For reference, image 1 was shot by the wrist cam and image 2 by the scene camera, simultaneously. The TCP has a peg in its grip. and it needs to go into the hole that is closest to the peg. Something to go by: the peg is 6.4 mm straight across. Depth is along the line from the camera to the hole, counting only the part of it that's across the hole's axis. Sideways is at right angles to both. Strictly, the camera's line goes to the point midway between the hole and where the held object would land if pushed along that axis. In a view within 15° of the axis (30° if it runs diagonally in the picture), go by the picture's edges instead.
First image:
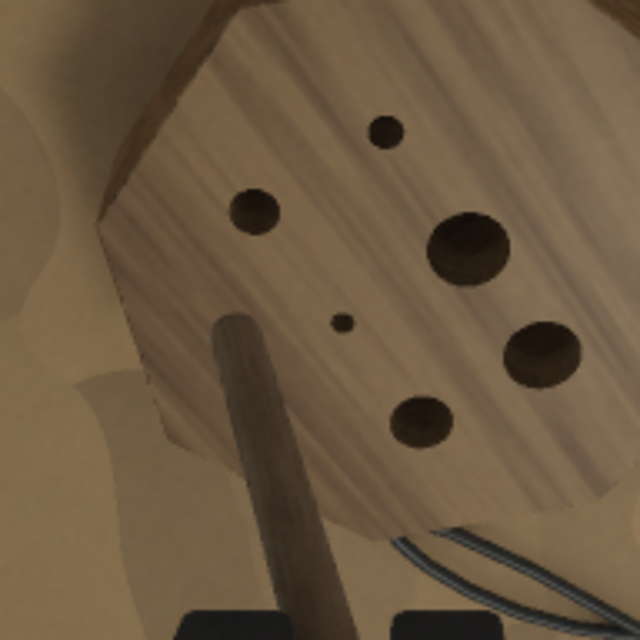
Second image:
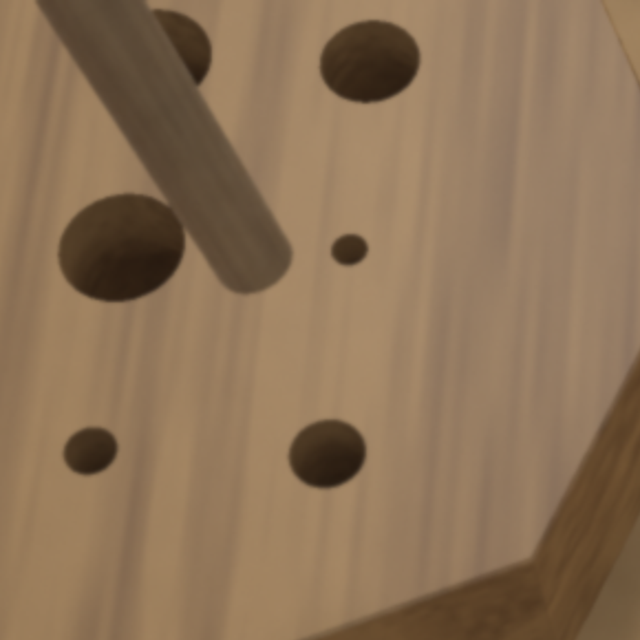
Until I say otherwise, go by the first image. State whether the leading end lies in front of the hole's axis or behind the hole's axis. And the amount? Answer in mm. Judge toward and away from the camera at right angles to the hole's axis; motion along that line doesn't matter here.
behind, 0.6 mm
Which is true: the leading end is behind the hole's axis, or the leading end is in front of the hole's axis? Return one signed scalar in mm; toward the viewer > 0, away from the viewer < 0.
-0.6
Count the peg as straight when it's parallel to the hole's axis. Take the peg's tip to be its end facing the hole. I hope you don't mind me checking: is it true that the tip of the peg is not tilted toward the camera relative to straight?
Yes
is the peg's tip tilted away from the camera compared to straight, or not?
yes
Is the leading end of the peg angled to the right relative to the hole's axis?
no
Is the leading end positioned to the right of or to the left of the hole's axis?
left
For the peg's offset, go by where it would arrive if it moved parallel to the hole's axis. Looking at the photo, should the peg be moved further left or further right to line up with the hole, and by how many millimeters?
Further right, 1.0 mm
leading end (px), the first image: (235, 335)
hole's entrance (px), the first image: (254, 212)
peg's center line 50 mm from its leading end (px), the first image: (309, 593)
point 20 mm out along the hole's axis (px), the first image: (248, 279)
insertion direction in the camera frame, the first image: [-0.10, -0.54, 0.83]
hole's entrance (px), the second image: (327, 453)
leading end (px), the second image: (254, 261)
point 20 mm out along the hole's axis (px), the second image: (279, 345)
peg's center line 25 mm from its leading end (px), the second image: (115, 40)
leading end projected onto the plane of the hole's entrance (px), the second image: (339, 455)
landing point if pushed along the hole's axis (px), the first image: (247, 215)
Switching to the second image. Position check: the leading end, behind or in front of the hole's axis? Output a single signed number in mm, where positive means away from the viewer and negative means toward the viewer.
-0.7
